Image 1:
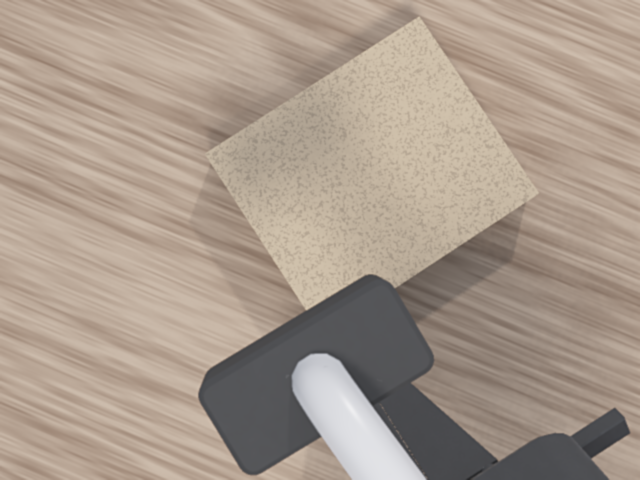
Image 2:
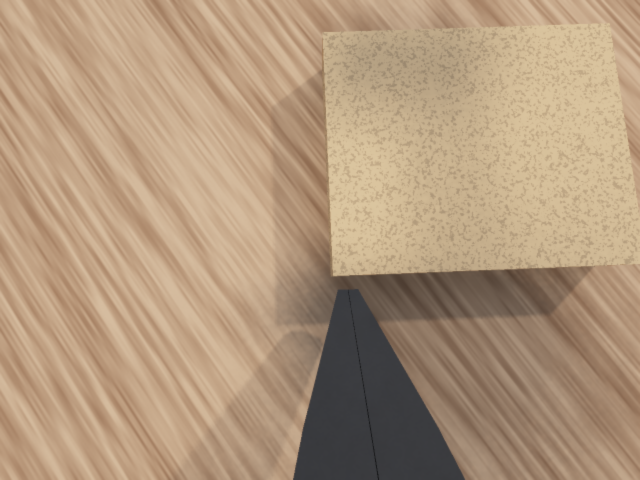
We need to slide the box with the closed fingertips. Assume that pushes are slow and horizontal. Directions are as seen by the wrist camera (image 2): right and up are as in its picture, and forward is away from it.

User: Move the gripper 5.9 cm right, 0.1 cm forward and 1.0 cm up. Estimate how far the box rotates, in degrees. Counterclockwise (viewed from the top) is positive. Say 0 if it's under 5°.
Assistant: 0
